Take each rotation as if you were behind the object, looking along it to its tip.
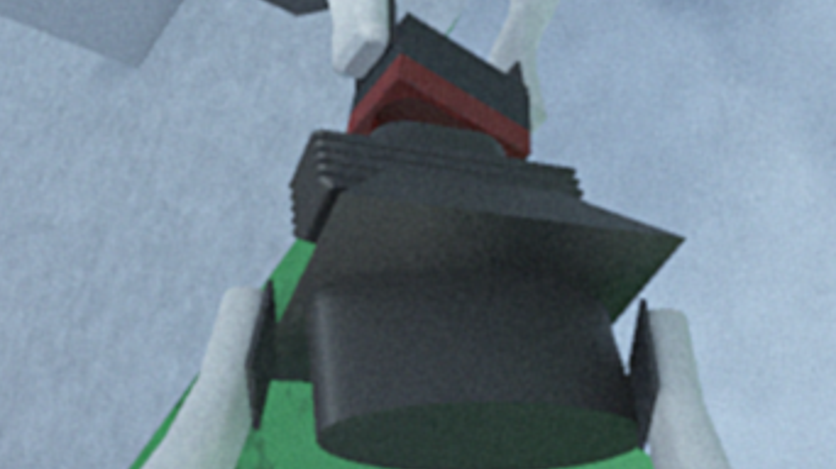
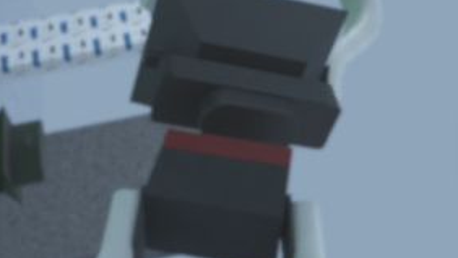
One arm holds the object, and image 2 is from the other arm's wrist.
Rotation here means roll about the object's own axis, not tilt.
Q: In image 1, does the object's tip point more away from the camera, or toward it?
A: away
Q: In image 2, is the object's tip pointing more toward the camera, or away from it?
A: toward
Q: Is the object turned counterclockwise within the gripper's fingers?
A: no
